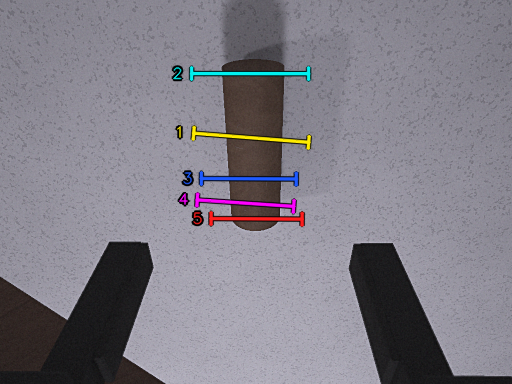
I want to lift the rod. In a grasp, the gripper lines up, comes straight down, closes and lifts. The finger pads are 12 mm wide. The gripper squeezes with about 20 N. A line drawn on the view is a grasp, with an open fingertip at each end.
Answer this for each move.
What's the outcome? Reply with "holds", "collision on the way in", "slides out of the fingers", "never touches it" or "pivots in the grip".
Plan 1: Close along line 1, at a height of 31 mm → slides out of the fingers
